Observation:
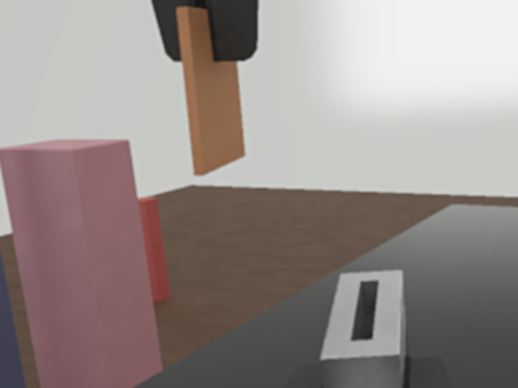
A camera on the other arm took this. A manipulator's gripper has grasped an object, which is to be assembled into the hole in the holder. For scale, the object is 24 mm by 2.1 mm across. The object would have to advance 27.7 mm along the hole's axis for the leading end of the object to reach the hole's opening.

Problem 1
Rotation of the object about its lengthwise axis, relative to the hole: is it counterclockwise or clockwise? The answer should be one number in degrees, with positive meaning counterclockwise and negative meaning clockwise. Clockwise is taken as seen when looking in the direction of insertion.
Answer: -5
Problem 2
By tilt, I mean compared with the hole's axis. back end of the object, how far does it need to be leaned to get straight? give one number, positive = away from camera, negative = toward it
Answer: -5°
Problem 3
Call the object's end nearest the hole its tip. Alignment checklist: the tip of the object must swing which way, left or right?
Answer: right
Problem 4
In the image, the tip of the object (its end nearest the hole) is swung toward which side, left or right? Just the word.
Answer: left
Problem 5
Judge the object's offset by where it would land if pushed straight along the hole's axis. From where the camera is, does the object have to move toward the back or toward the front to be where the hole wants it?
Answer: front
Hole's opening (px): (366, 307)
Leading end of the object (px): (221, 165)
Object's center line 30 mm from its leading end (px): (208, 20)
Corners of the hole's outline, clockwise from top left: (360, 281), (379, 280), (372, 339), (350, 341)
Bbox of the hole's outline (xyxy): [350, 280, 379, 341]
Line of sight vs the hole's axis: 63°
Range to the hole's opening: 14.0 cm
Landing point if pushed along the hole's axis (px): (239, 283)
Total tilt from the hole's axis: 6°
